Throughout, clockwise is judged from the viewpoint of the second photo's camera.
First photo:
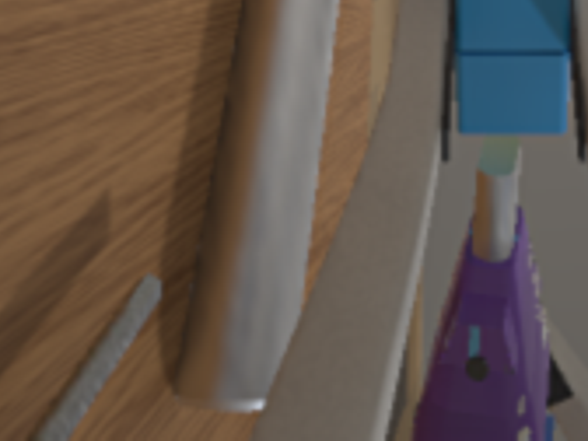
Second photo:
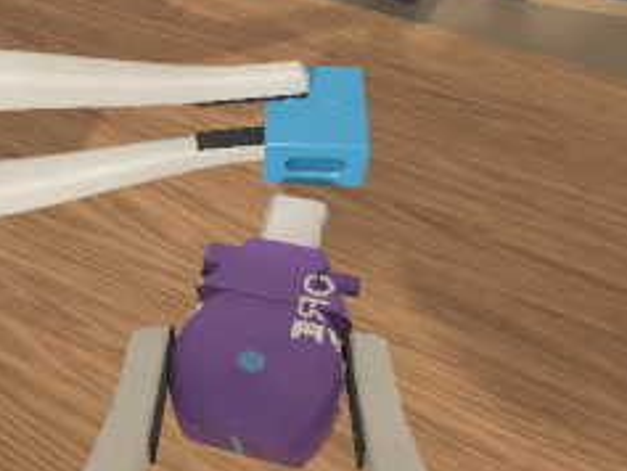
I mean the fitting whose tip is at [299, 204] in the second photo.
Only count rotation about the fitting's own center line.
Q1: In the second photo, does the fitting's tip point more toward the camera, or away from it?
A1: Away

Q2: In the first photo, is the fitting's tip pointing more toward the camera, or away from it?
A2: Toward
